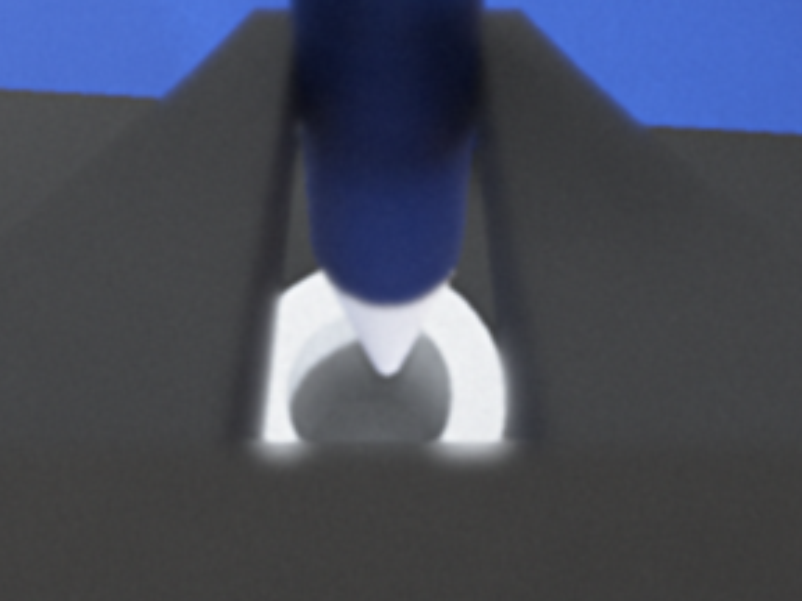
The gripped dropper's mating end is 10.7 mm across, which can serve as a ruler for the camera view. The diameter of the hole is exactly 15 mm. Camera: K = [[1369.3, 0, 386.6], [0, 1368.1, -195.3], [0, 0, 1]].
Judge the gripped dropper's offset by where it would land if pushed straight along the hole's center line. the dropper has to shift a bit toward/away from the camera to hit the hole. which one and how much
away, 0.9 mm
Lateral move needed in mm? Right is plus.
-1.5 mm
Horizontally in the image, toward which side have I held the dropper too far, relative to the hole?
The right.
